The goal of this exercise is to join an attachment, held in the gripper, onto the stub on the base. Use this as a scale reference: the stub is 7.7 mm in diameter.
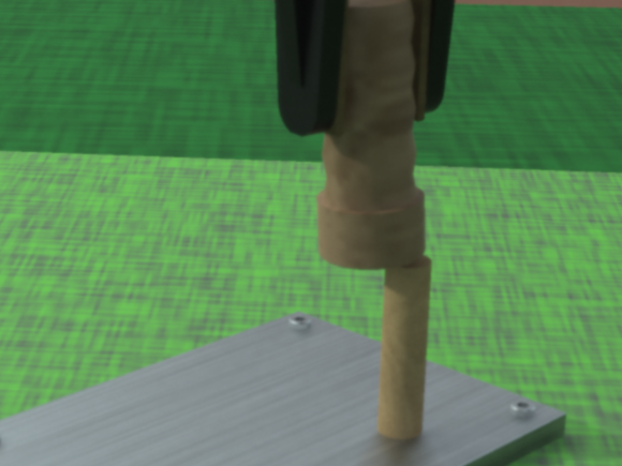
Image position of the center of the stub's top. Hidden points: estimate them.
(408, 260)
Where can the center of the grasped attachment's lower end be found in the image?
(372, 251)
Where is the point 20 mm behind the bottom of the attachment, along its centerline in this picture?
(368, 135)
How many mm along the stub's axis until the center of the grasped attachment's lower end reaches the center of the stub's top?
1 mm
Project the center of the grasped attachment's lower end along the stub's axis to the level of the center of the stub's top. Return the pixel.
(371, 259)
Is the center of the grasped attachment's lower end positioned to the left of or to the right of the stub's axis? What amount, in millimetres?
6 mm left
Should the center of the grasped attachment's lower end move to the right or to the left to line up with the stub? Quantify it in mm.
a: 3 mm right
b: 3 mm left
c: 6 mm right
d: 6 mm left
c
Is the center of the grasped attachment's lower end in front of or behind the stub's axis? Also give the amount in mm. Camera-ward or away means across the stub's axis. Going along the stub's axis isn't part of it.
1 mm in front
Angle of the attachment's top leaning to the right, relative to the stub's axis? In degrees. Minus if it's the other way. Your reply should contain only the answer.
-4
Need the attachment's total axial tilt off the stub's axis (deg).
4
